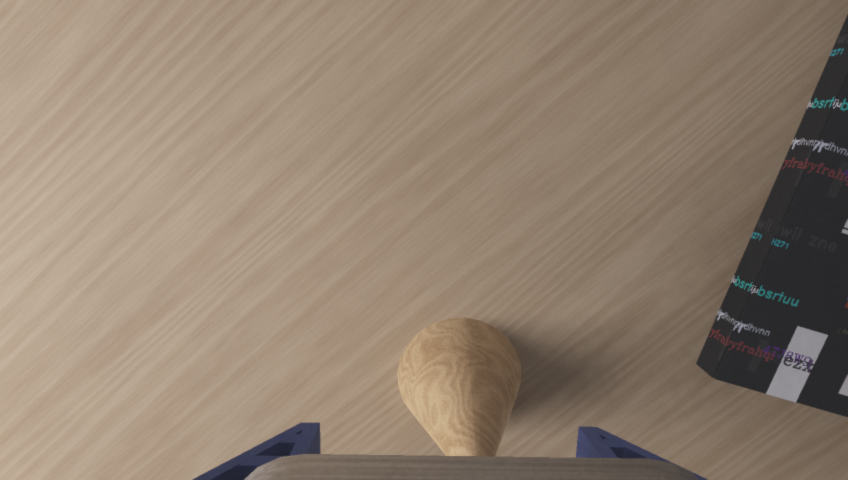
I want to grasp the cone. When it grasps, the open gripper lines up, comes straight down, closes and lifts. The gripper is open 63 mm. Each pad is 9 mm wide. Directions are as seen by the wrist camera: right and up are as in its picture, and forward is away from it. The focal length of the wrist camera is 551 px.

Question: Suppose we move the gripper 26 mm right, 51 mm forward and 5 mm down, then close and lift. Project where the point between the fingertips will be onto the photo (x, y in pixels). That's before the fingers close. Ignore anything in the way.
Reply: (518, 401)

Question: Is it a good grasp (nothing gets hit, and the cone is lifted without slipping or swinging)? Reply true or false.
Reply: false

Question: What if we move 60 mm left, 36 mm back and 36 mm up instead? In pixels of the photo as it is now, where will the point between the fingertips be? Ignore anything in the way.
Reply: (123, 315)

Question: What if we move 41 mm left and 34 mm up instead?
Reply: (283, 304)

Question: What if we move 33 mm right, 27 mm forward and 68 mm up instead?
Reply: (558, 177)

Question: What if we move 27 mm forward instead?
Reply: (445, 408)

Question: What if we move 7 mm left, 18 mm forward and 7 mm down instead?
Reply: (419, 444)

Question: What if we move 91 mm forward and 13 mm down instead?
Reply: (439, 391)

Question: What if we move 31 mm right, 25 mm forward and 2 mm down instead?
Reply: (553, 416)
